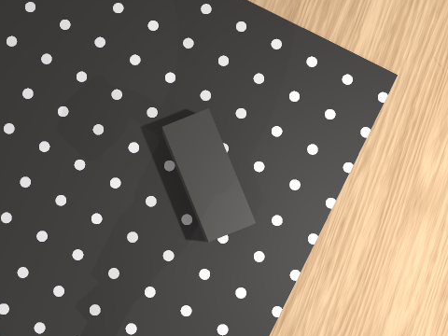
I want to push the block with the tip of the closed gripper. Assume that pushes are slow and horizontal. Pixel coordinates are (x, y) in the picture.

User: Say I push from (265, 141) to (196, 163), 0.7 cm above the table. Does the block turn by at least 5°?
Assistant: Yes
